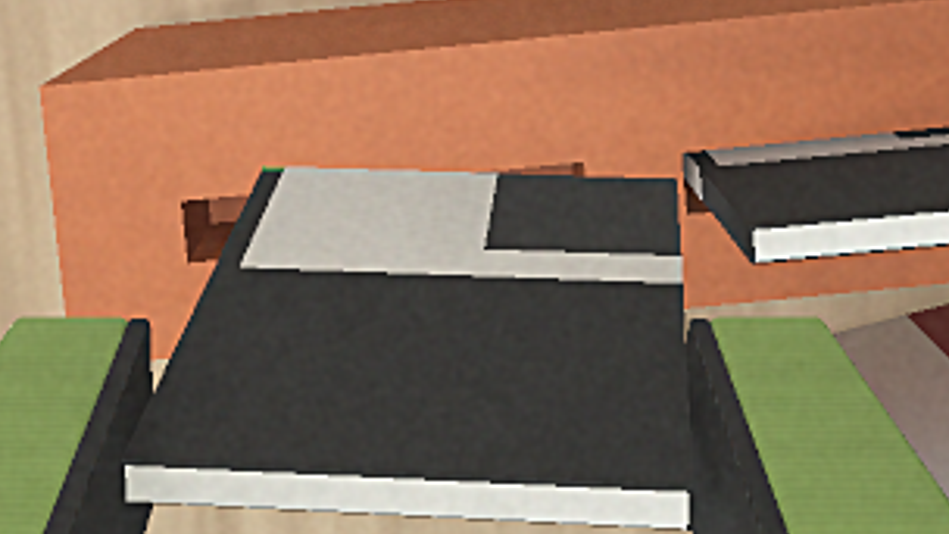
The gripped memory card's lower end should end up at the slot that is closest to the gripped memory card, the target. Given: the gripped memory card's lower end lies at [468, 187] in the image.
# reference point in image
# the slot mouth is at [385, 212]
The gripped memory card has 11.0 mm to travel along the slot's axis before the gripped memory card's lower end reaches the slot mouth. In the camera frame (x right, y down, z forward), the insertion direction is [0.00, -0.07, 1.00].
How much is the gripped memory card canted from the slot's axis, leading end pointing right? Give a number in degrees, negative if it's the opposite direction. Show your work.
Leading end at [468, 187]
30 mm back along its center line: [408, 470]
If it were straight, that would be at [482, 317]
The difference has a component of 74.5 px left
At about 23.62 px/mm, that's 74.5 / 23.62 = 3.2 mm
Its back end leans asin(3.2 / 30) = 6° that way, so its leading end points right
=> 6
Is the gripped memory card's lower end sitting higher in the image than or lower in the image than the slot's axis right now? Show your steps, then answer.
Leading end at [468, 187], slot at [385, 212]
Gap along the axis ≈ 11.0 mm
Pushed straight in, it lands at [464, 156]
Its miss has a component of 56.3 px toward the top of the picture
Scale that way ≈ 15.46 px/mm
Offset = 56.3 / 15.46 = 3.6 mm
=> higher
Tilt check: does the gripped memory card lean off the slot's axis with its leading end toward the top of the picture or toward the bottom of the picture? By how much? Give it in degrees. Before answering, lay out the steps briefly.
Leading end at [468, 187]
30 mm back along its center line: [408, 470]
If it were straight, that would be at [482, 317]
The difference has a component of 159.4 px toward the bottom of the picture
At about 23.19 px/mm, that's 159.4 / 23.19 = 6.9 mm
Its back end leans asin(6.9 / 30) = 13° that way, so its leading end points toward the top of the picture
=> 13° up
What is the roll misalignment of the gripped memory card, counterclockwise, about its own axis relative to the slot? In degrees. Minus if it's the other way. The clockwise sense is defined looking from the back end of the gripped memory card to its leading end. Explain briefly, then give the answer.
Across its leading end, its midline runs from [264, 181] to [676, 194]
Matched to the slot, that would run from [266, 199] to [676, 175]
So it's rolled about 6° clockwise
=> -6
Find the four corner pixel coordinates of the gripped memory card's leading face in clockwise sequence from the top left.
[264, 164], [677, 177], [676, 211], [265, 197]
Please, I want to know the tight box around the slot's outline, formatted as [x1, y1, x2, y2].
[180, 162, 589, 263]
